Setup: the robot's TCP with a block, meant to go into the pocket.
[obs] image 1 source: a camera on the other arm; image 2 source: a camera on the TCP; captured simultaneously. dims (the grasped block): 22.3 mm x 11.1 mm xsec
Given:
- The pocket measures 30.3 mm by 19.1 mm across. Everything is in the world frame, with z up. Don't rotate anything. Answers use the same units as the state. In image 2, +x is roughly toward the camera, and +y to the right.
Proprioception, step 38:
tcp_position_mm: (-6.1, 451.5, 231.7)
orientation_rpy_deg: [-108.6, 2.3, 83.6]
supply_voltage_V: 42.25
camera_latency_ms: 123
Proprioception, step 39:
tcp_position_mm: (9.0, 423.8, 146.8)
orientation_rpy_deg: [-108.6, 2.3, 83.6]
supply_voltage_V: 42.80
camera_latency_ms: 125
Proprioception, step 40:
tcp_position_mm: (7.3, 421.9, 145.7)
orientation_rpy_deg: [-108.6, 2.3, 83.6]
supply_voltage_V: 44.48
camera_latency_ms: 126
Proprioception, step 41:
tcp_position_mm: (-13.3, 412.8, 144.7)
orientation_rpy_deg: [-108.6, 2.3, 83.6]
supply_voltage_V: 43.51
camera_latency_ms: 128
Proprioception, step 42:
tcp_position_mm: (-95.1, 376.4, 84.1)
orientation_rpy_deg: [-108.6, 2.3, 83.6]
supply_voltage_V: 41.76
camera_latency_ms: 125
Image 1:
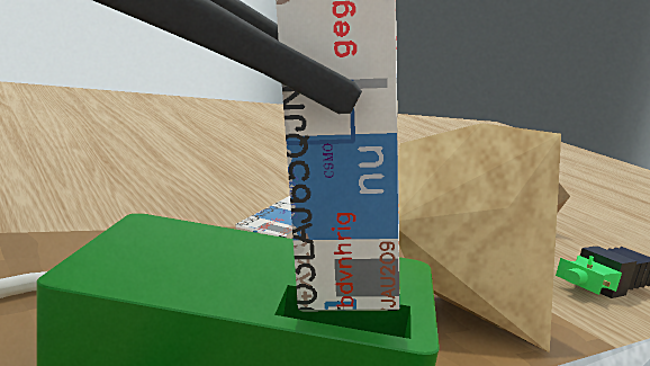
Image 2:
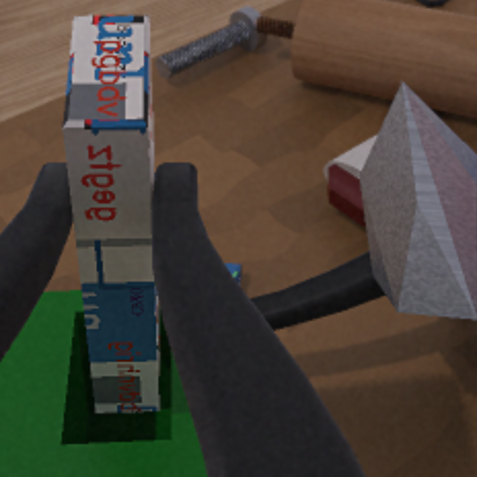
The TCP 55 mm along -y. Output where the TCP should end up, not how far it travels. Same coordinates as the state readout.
(-95.1, 321.4, 84.1)
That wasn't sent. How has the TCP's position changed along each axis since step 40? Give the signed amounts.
(-102.4, -45.5, -61.6)
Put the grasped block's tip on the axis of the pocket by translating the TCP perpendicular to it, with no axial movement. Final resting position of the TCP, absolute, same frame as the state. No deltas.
(-94.6, 374.5, 84.1)
